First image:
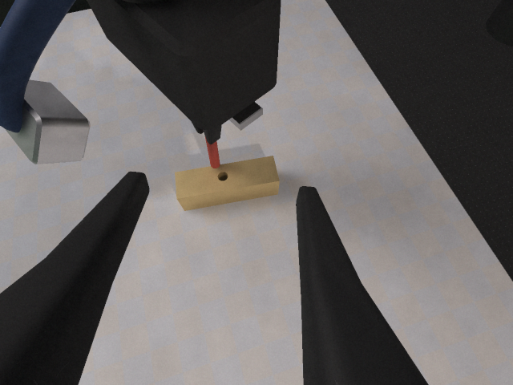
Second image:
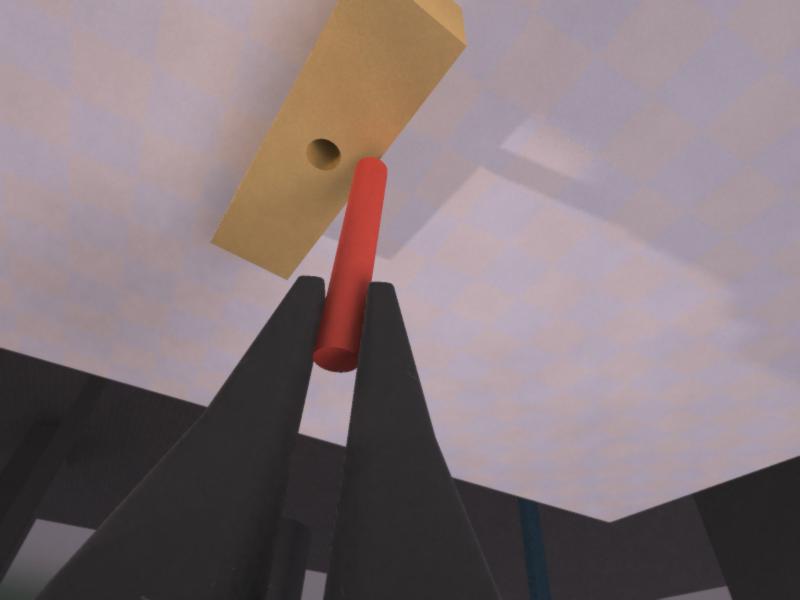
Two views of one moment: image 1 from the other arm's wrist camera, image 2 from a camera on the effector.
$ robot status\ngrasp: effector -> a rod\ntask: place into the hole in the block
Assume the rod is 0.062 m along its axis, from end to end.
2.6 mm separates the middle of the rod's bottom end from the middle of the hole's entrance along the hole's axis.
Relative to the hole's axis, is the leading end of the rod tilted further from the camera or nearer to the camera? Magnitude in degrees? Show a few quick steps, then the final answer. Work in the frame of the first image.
Leading end at (215, 164)
30 mm back along its center line: (212, 145)
If it were straight, that would be at (210, 146)
The difference has a component of 0.3 px further from the camera
At about 0.96 px/mm, that's 0.3 / 0.96 = 0.3 mm
Its rear end leans asin(0.3 / 30) = 1° that way, so its leading end points nearer to the camera
Answer: nearer, 1 deg
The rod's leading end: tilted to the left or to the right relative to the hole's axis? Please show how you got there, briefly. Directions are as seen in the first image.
Leading end at (215, 164)
30 mm back along its center line: (212, 145)
If it were straight, that would be at (210, 146)
The difference has a component of 2.1 px to the right
At about 1.17 px/mm, that's 2.1 / 1.17 = 1.8 mm
Its rear end leans asin(1.8 / 30) = 3° that way, so its leading end points to the left
Answer: left
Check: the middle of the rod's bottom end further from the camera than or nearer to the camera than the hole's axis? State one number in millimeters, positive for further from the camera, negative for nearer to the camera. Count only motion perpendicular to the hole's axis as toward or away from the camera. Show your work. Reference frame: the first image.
The first image: leading end at (215, 164), hole at (222, 176)
The second image: leading end at (371, 171), hole at (323, 154)
Let g be the gap along the axis, d the offset away from the first image's camera, and s the offset to the right in the first image
s ≈ -4.0 mm
In the first image it looks 12.8 mm out along the axis: 0.49 g + 0.87 d + 0.01 s = 12.8
In the second image it looks 13.7 mm across the axis (right is positive): 0.99 d - 0.13 s = 13.7
Solving: g = 2.6 mm, d = 13.3 mm
Answer: +13.3
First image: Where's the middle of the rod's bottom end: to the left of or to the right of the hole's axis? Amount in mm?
left, 4.0 mm
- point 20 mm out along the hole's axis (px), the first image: (220, 165)
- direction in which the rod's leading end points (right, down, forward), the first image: [-0.04, 0.45, 0.89]
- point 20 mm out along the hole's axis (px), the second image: (310, 196)
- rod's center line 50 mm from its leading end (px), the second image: (345, 311)
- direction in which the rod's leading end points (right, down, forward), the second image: [0.07, -0.76, 0.64]
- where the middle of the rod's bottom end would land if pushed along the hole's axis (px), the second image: (372, 166)
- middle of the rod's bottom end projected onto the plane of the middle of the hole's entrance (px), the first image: (215, 165)
